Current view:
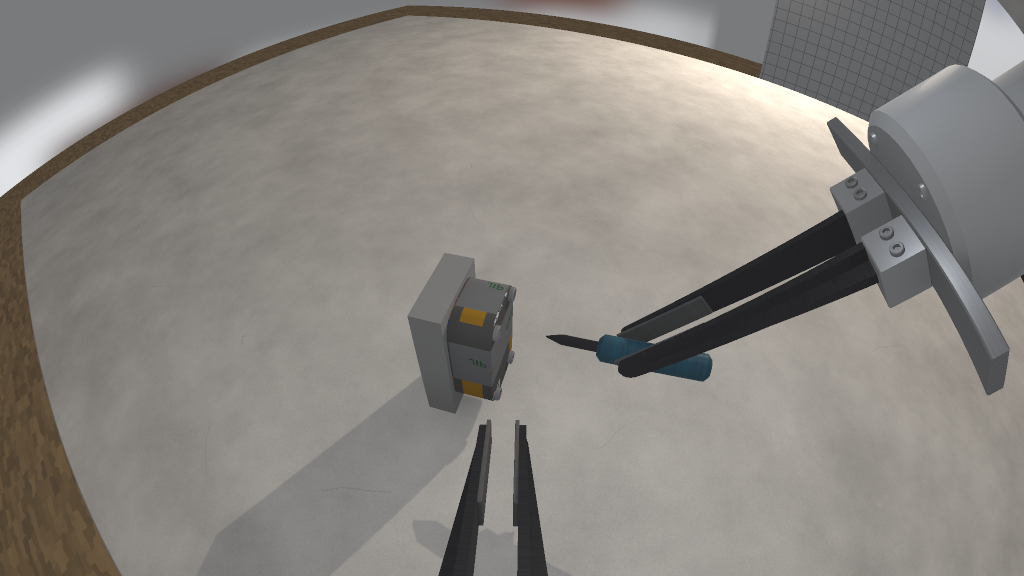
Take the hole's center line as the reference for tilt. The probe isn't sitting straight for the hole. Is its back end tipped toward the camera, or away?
Toward
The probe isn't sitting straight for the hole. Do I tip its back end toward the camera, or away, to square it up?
Away
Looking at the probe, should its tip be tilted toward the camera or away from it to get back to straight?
toward
